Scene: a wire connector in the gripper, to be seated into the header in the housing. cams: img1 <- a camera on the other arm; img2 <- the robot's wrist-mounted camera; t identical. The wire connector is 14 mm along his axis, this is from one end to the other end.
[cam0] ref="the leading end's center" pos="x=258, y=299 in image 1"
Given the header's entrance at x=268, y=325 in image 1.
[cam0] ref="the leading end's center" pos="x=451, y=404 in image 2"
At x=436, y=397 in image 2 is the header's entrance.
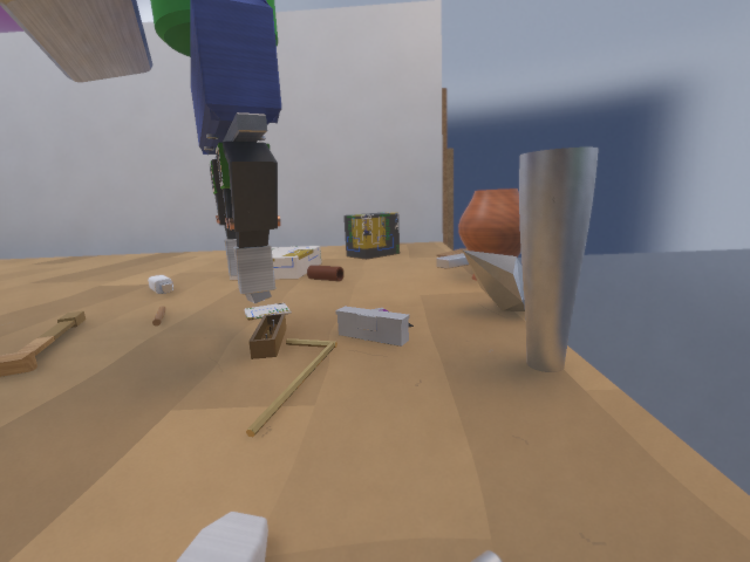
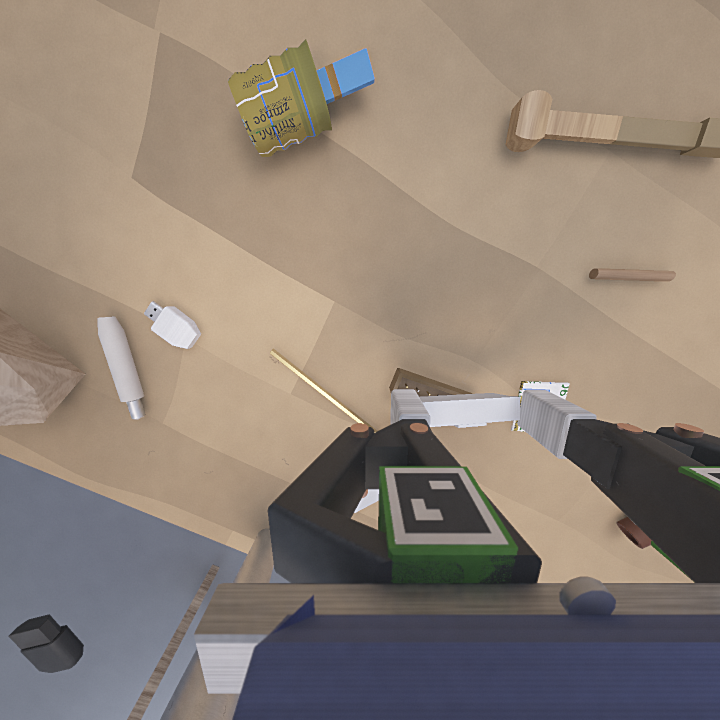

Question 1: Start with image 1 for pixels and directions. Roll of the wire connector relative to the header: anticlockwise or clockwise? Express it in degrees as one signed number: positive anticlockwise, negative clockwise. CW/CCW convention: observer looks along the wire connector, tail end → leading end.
20

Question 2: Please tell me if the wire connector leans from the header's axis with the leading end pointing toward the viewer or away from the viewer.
toward

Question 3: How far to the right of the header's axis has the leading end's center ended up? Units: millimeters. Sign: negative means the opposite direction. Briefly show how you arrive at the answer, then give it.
Leading end at x=258, y=299, header at x=268, y=325
Gap along the axis ≈ 15.1 mm
Pushed straight in, it lands at x=262, y=326
Its miss has a component of 6.8 px to the left
Scale that way ≈ 1.95 px/mm
Offset = 6.8 / 1.95 = 3.5 mm
Answer: -3.5

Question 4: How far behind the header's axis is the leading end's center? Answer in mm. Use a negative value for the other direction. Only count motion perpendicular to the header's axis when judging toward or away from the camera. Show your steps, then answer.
Image 1: leading end at x=258, y=299, header at x=268, y=325
Image 2: leading end at x=451, y=404, header at x=436, y=397
Let g be the gap along the axis, d the offset away from image 1's camera, and s the offset to the right in image 1
s ≈ -3.5 mm
In image 1 it looks 14.8 mm out along the axis: 0.95 g + 0.31 d = 14.8
In image 2 it looks 3.5 mm across the axis (right is positive): 0.7 d - 0.72 s = 3.5
Solving: g = 15.1 mm, d = 1.4 mm
Answer: 1.4

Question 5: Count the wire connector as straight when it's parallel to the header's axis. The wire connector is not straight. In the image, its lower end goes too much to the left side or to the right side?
right

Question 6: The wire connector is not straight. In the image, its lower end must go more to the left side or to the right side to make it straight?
left

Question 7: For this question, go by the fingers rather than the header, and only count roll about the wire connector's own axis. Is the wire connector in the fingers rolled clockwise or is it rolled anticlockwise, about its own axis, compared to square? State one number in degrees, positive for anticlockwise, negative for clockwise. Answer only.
1
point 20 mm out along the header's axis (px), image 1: x=264, y=289
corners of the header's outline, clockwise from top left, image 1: x=266, y=315, x=281, y=314, x=271, y=338, x=253, y=339
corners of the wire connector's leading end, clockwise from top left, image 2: x=408, y=397, x=491, y=392, x=492, y=411, x=408, y=417
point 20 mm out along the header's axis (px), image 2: x=450, y=417
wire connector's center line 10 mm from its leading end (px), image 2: x=465, y=409
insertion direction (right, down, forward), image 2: [0.00, -0.25, 0.97]
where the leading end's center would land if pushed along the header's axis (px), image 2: x=440, y=391

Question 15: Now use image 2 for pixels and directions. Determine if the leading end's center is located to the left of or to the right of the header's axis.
right
